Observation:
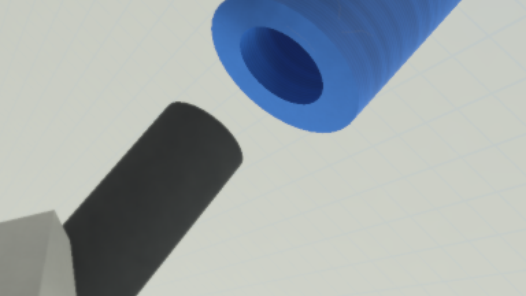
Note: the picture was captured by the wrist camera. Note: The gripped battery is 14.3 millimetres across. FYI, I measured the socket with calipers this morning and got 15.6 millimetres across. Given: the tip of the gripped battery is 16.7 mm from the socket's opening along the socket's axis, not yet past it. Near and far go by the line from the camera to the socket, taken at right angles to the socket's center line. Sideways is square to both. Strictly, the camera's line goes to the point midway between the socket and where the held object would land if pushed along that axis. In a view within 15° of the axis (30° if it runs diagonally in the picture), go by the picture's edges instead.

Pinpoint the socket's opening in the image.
[279, 66]
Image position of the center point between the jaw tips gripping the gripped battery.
[44, 280]
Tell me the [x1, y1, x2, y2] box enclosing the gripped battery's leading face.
[167, 99, 244, 166]
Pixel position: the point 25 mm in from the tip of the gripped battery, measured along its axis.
[103, 253]
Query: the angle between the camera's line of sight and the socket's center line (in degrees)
56°
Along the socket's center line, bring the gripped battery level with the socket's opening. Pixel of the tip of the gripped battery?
[269, 70]
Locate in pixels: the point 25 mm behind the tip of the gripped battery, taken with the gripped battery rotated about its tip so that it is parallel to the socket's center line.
[94, 243]
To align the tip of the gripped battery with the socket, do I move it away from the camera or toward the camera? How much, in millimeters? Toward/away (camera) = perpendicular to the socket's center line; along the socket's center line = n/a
toward, 2.9 mm
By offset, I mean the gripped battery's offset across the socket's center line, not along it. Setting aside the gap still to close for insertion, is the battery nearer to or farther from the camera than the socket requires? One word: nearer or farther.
farther
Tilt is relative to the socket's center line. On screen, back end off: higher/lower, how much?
Lower, 5°
